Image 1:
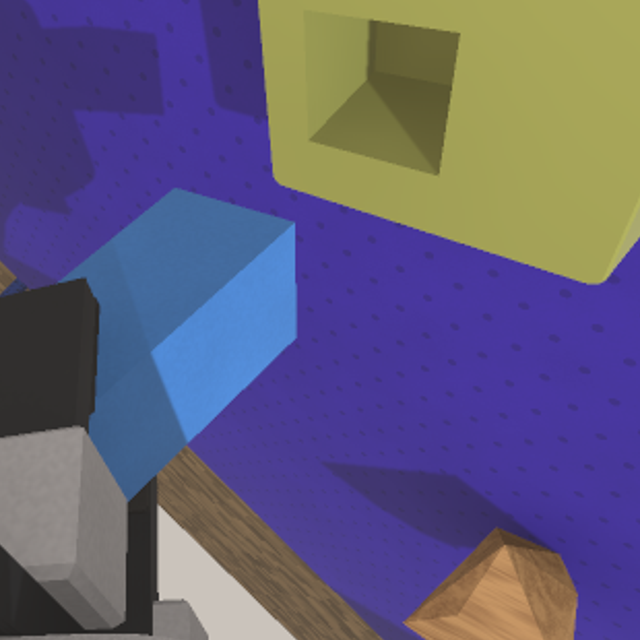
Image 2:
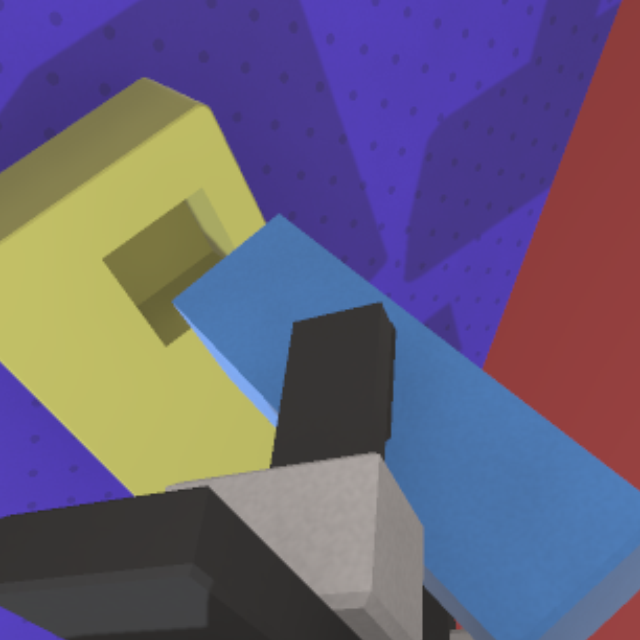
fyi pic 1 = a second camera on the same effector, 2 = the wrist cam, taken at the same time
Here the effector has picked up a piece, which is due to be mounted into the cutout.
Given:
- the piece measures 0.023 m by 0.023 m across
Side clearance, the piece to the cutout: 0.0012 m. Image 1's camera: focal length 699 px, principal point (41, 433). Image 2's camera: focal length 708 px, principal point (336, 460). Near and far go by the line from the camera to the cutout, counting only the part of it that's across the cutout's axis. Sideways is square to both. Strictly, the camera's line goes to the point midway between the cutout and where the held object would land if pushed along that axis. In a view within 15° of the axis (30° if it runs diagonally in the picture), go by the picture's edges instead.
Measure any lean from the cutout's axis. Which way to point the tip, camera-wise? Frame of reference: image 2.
Away from the camera.
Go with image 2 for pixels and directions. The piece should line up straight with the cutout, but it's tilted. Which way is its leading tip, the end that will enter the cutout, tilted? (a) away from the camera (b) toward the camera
b
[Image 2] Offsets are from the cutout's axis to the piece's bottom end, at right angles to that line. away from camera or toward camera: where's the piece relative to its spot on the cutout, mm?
toward camera, 6.7 mm
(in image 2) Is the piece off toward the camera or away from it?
toward
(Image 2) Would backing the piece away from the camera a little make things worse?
No
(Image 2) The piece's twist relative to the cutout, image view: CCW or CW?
CCW
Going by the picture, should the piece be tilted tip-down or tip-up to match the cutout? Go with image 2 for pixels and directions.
tip-down
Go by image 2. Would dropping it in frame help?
Yes
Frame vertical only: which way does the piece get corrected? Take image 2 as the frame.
Toward the bottom
